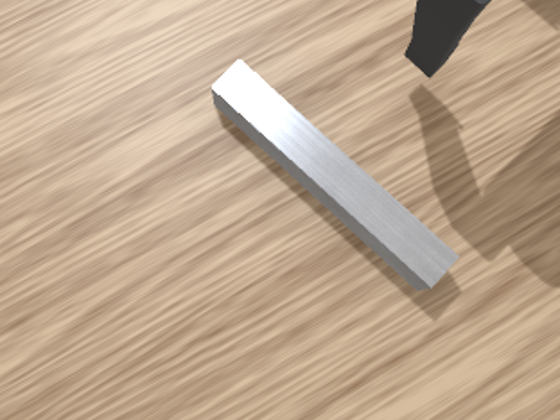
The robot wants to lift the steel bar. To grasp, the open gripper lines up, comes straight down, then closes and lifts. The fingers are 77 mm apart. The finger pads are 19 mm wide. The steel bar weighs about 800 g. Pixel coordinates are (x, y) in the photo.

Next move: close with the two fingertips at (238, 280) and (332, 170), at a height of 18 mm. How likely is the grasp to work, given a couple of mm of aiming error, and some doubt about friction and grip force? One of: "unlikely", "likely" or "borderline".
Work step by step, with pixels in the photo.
Way in: a finger hits the steel bar at (323, 151).
Answer: unlikely
